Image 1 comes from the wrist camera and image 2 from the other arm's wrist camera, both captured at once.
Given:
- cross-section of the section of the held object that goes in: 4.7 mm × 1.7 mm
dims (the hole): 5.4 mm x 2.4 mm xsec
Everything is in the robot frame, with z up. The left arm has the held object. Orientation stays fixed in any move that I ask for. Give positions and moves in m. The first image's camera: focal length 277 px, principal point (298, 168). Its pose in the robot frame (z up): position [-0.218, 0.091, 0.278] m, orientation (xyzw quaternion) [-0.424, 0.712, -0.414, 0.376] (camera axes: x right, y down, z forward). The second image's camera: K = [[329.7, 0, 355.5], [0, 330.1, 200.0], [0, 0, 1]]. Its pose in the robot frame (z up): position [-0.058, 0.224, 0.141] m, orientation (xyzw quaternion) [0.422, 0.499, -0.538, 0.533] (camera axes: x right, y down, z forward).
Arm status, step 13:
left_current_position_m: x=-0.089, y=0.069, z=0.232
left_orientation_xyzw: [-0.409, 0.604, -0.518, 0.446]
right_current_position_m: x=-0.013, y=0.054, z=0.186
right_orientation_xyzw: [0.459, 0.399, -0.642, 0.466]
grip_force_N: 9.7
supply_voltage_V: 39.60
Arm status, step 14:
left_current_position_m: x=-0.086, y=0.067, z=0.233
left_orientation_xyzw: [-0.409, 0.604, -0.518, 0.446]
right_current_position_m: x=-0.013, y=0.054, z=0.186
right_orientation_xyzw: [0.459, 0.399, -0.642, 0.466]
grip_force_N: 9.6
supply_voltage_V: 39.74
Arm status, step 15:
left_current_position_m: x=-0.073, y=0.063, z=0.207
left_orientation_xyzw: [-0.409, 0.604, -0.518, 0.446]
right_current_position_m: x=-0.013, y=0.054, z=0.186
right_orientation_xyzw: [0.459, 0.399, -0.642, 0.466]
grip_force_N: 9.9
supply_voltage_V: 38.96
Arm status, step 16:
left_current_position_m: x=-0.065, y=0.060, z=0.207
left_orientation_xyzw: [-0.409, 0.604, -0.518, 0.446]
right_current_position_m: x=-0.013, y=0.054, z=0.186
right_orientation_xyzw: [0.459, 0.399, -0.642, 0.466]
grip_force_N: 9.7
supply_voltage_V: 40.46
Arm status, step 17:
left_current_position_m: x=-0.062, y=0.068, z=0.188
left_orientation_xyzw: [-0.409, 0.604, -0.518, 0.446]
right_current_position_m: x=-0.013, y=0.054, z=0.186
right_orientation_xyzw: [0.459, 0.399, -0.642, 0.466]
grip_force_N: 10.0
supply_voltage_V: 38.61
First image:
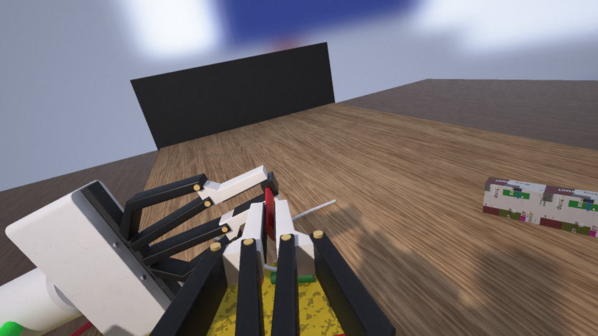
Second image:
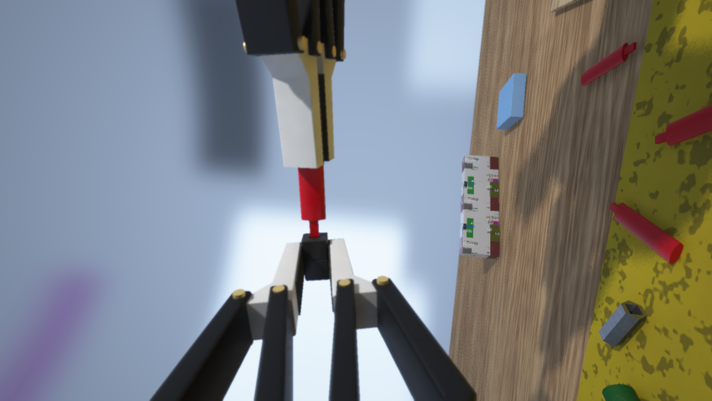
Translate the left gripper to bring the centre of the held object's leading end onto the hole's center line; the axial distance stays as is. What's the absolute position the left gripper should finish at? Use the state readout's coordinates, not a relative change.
x=-0.062, y=0.068, z=0.188
